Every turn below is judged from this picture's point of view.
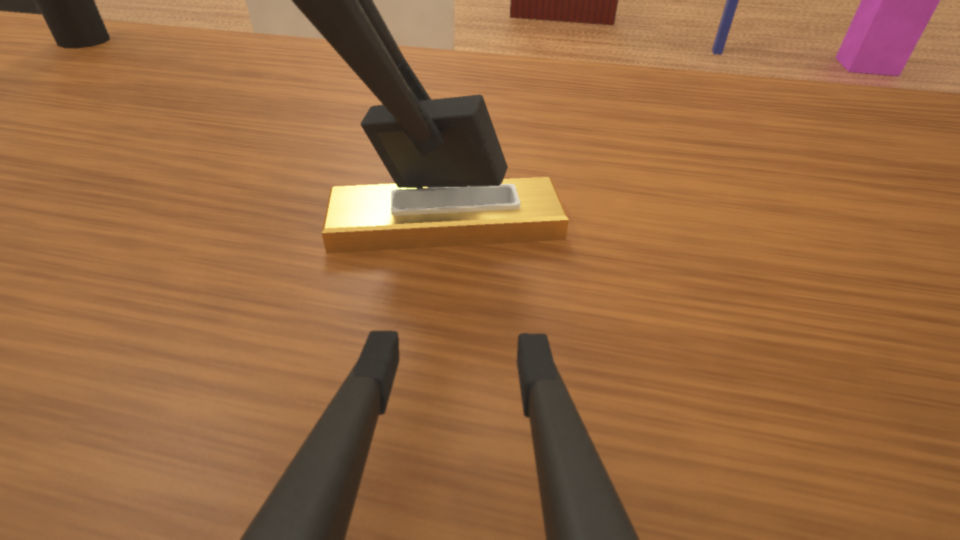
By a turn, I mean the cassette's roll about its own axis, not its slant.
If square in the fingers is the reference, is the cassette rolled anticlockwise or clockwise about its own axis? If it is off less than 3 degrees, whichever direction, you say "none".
Clockwise
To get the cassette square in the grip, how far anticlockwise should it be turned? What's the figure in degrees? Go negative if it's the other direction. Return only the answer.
29.3
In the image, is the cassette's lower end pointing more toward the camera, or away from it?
Away
